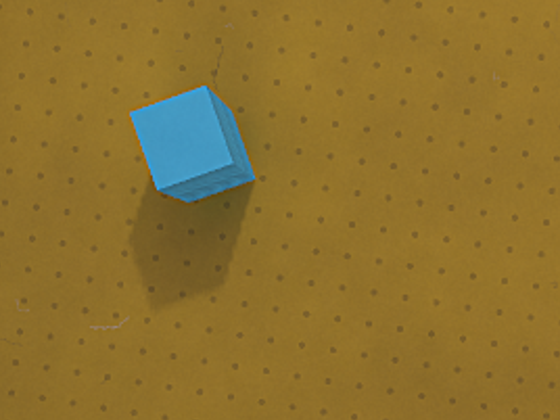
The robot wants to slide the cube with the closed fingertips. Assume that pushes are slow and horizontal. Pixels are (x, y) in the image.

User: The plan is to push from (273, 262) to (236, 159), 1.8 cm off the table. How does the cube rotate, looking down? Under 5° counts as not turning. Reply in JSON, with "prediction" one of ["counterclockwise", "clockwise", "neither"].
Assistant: {"prediction": "counterclockwise"}
